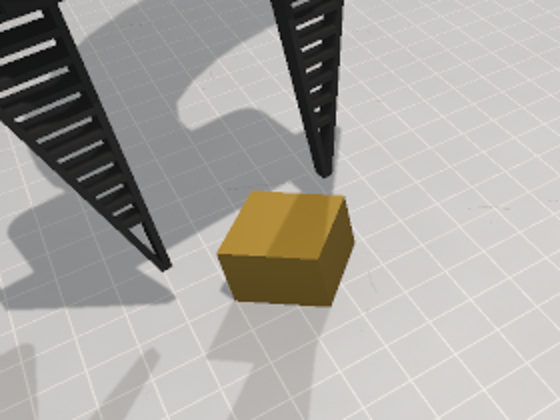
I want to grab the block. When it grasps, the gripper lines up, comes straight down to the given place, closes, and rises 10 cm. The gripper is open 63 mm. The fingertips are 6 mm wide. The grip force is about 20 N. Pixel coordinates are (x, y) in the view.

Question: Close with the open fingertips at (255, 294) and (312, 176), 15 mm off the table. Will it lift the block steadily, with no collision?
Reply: Yes.
